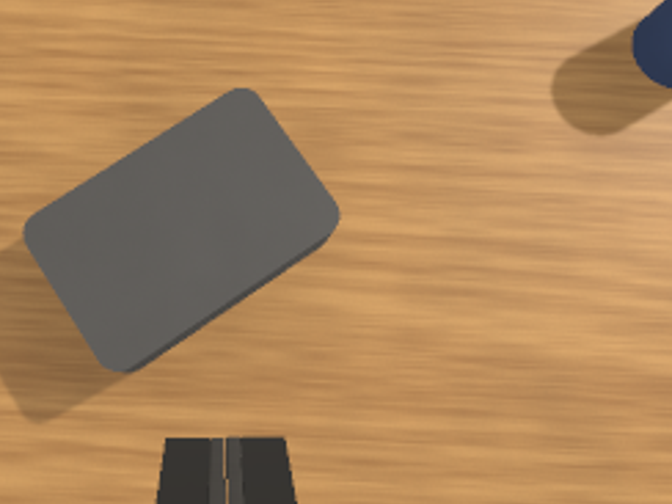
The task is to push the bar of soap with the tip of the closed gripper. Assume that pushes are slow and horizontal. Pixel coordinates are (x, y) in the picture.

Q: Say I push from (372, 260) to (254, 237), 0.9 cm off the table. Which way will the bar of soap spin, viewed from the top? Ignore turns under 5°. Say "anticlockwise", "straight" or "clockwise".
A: anticlockwise
